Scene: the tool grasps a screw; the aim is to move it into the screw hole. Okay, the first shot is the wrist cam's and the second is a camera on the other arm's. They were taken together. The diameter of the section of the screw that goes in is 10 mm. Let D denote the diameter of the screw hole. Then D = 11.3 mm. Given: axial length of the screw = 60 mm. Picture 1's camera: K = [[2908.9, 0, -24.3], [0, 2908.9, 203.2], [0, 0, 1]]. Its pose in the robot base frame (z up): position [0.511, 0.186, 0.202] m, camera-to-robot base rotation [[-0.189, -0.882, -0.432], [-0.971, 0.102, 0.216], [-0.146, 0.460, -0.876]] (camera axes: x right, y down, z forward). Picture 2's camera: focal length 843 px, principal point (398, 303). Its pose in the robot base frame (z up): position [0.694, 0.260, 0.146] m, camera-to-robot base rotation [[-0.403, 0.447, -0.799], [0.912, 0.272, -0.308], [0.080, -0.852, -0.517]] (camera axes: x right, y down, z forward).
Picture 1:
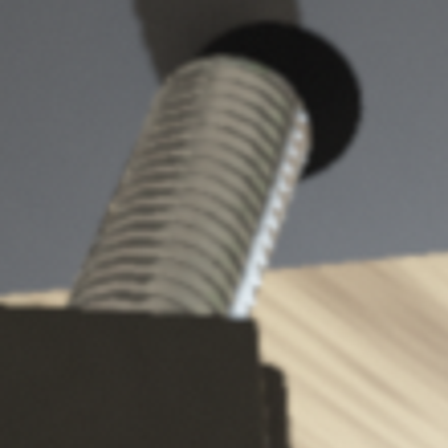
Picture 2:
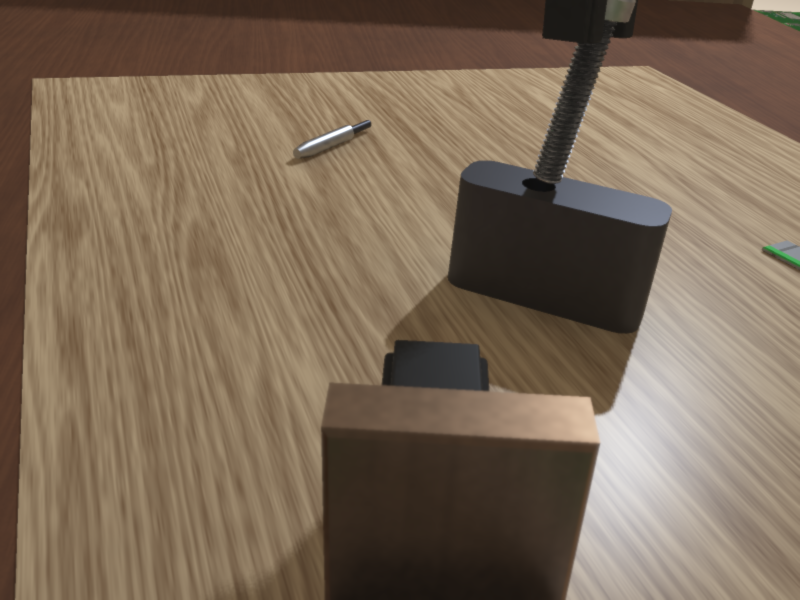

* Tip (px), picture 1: (230, 124)
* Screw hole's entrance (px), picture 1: (271, 104)
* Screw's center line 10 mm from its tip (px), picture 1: (197, 210)
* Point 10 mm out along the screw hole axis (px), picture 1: (261, 177)
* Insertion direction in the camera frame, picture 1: [0.15, -0.46, 0.88]
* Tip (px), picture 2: (546, 177)
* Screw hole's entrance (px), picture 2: (538, 184)
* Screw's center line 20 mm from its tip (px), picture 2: (566, 119)
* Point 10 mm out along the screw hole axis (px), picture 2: (543, 156)
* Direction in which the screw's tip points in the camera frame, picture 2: [-0.22, 0.83, 0.51]
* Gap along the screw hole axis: 3.2 mm
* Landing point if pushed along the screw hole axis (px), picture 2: (545, 186)
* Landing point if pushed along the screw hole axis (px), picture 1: (234, 101)
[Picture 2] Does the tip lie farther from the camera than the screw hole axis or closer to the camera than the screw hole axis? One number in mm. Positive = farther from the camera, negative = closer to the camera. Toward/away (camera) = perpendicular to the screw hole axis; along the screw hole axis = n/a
-0.9
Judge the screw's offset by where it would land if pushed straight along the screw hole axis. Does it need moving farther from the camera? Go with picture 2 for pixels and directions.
Yes.
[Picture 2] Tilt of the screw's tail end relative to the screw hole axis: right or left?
Right
